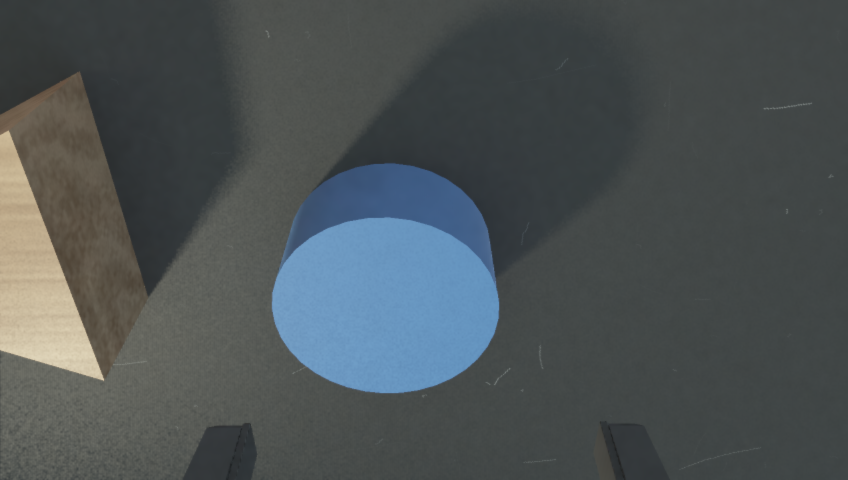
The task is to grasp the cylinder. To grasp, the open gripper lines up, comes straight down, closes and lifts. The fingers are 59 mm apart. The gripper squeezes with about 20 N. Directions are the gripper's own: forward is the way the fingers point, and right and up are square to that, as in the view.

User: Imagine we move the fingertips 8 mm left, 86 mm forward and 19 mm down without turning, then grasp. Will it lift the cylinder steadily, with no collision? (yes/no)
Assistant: no
